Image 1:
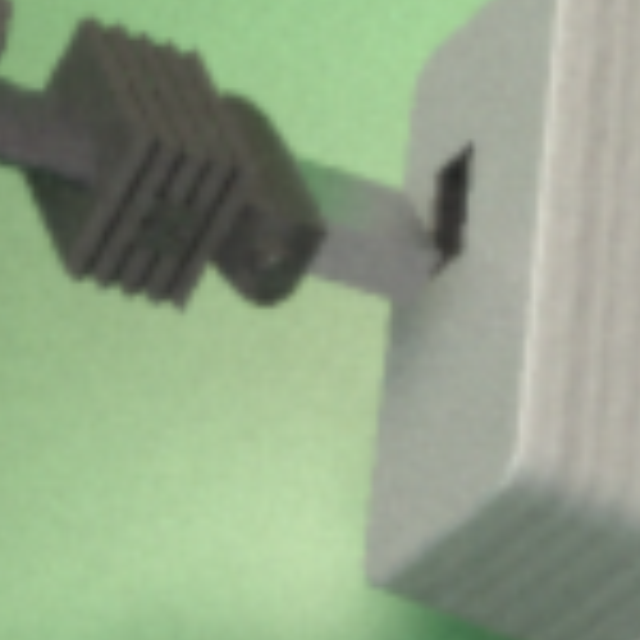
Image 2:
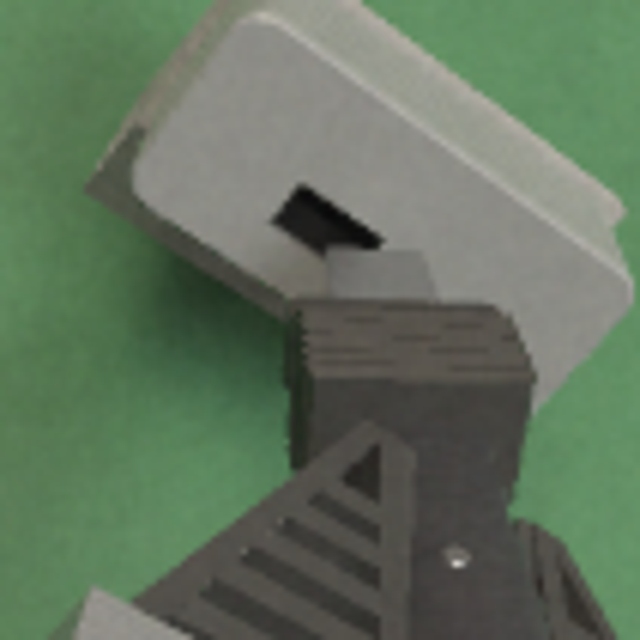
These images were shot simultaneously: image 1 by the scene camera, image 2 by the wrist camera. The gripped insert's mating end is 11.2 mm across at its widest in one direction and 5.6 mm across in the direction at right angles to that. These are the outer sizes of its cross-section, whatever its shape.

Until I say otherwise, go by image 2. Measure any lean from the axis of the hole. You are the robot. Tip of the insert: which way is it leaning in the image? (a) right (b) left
b

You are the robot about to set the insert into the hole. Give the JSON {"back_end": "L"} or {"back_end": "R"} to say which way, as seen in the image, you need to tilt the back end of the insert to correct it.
{"back_end": "L"}

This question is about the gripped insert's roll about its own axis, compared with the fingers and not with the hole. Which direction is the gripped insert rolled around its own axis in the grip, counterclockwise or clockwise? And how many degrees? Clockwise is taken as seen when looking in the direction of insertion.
counterclockwise, 31.0°

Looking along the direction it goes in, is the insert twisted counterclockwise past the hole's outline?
Yes.

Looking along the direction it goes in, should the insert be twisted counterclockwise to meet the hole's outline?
No.

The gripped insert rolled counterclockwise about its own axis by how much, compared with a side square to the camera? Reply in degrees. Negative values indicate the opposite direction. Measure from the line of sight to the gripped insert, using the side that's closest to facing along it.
-18.5

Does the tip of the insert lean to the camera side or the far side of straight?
It leans to the camera side, by 1.9°.

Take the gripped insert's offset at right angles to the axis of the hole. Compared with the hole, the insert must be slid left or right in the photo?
Left

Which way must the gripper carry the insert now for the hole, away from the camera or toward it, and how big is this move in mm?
Toward the camera, 2.8 mm.

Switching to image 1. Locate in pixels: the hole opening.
(449,212)

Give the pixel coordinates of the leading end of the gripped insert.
(410,249)

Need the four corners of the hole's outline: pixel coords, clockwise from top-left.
(438,174), (471,145), (460,250), (427,278)

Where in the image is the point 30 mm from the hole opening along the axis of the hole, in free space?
(162,95)

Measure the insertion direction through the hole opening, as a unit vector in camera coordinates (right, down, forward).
[0.84, 0.37, 0.38]

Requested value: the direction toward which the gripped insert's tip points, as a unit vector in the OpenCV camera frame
[0.83, 0.30, 0.48]

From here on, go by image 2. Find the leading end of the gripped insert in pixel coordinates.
(372,269)

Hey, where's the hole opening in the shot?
(327,231)

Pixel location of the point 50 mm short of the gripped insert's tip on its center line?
(442,545)

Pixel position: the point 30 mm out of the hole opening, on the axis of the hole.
(319,357)

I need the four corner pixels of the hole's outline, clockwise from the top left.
(301,185), (381,240), (352,276), (272,223)

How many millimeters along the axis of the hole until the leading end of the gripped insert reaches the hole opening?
3.9 mm

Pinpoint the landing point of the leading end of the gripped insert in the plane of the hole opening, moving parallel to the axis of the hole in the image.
(372,255)

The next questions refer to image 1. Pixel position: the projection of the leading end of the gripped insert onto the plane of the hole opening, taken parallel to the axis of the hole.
(447,263)
